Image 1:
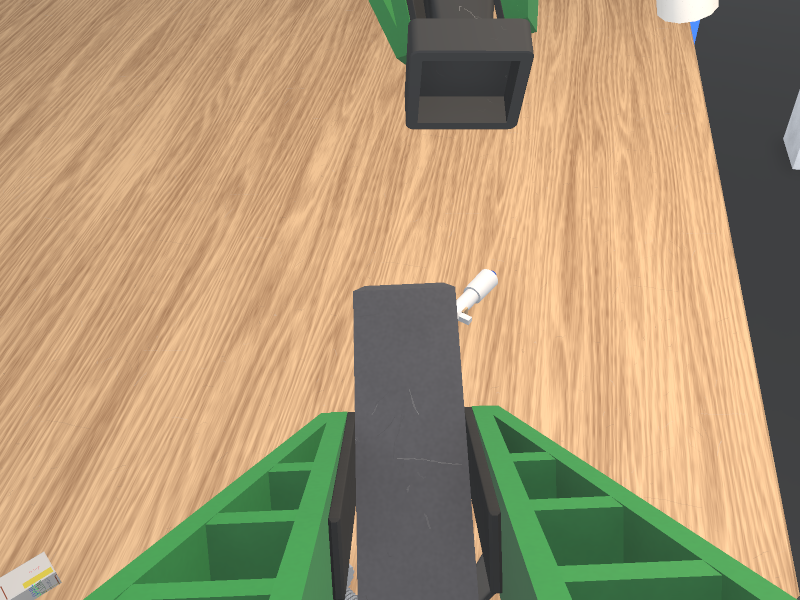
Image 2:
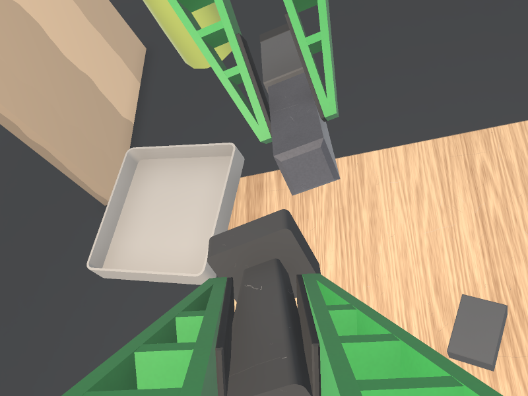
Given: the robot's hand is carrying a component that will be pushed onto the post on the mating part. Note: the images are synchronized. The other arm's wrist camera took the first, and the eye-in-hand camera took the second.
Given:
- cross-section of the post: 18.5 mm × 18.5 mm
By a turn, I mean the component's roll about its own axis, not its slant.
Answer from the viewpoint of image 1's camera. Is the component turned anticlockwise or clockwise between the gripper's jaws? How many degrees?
23.8° clockwise
